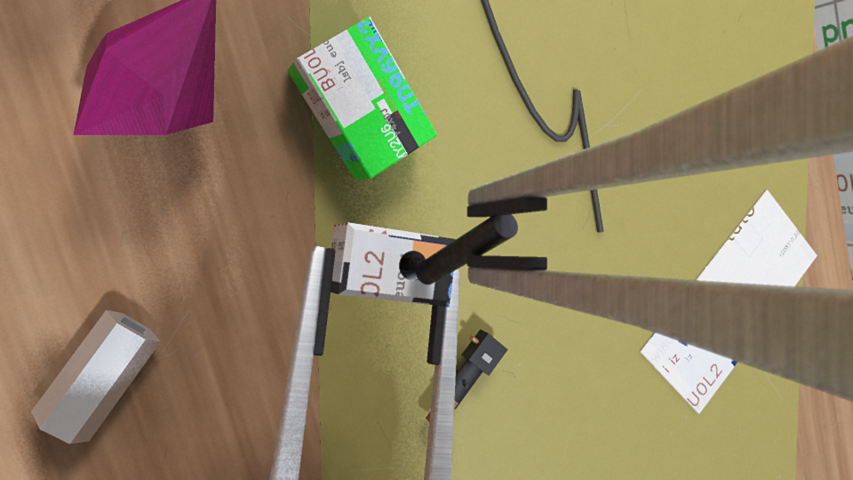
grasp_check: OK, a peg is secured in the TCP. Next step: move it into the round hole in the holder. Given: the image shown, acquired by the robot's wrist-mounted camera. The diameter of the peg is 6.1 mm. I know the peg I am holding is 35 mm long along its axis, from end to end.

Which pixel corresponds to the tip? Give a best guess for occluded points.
(426, 273)

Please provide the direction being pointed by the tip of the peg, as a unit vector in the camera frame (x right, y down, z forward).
[-0.48, 0.34, 0.81]

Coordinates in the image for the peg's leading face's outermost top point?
(425, 261)

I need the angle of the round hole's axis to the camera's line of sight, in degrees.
19.0 degrees

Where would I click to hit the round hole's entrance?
(413, 265)

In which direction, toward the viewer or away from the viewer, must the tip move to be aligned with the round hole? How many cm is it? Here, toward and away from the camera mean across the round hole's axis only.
toward, 0.20 cm

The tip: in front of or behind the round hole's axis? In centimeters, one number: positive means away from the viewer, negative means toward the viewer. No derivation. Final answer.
+0.20

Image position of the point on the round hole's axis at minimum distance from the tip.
(419, 266)

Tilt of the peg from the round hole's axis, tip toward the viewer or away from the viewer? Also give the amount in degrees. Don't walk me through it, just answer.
toward, 8.4 degrees

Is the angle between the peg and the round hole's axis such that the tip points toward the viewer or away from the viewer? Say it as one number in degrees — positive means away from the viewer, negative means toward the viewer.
-8.4

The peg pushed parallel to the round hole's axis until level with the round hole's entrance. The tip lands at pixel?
(419, 272)

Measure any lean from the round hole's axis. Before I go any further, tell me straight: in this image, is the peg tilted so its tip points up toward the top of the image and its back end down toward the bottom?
No

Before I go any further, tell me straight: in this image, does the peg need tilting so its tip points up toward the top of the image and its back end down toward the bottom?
Yes
